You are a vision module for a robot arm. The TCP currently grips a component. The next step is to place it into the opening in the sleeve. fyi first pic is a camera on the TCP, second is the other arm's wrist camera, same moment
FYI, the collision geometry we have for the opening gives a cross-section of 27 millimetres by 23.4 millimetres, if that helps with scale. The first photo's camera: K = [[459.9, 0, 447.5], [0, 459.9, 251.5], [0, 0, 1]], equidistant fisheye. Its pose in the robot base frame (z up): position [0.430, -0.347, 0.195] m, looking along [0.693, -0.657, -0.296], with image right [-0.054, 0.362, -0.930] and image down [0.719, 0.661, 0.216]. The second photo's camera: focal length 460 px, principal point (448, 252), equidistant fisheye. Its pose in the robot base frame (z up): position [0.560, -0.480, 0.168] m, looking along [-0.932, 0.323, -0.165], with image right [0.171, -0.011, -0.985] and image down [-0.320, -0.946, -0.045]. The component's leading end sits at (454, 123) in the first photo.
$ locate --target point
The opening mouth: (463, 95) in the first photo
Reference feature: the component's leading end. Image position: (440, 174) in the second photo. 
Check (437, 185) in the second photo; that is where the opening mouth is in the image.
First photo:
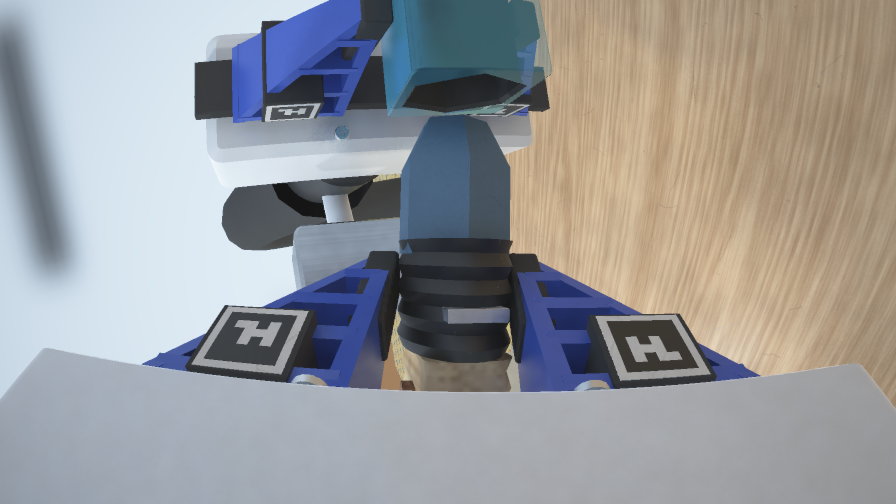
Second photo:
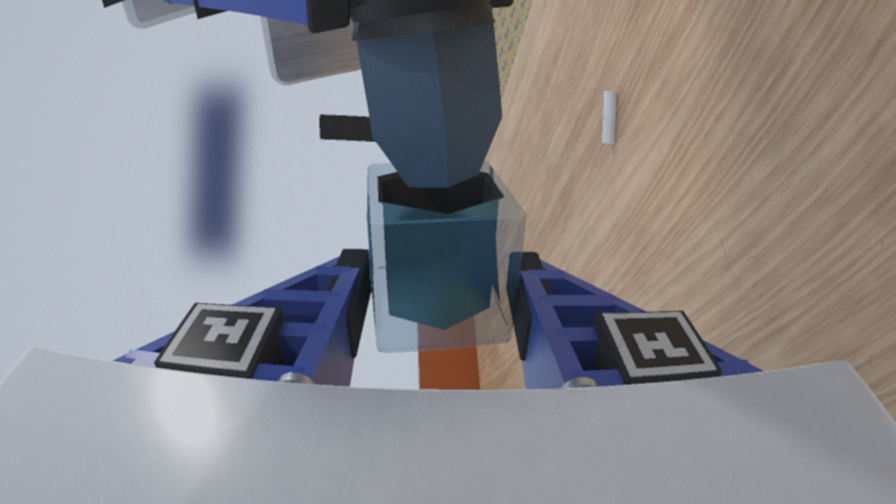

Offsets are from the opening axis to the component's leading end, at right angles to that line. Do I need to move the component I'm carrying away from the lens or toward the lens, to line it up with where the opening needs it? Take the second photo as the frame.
I need to move it away from the lens.
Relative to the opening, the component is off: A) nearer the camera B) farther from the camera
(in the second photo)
A
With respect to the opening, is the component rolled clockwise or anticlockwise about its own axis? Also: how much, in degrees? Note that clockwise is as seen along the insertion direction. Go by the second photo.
2° anticlockwise
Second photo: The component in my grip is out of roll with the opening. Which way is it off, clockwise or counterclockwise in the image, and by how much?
Counterclockwise, by 2°.
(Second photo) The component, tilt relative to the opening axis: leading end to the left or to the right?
Right
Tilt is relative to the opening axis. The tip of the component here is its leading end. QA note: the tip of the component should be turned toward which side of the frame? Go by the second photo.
Left
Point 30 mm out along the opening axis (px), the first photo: (478, 226)
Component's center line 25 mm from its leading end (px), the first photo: (453, 228)
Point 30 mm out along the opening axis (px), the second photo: (440, 42)
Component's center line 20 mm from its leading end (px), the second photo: (426, 72)
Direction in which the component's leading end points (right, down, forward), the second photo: [0.12, 0.86, 0.49]
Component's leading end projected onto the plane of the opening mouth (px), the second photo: (439, 197)
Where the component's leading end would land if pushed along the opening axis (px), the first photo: (452, 104)
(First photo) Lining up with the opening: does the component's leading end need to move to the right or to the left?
Right
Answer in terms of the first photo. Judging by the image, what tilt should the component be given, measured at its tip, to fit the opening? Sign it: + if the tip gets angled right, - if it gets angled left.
-7°
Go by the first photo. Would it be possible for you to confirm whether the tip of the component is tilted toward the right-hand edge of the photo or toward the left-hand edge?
It is tilted toward the right-hand edge.
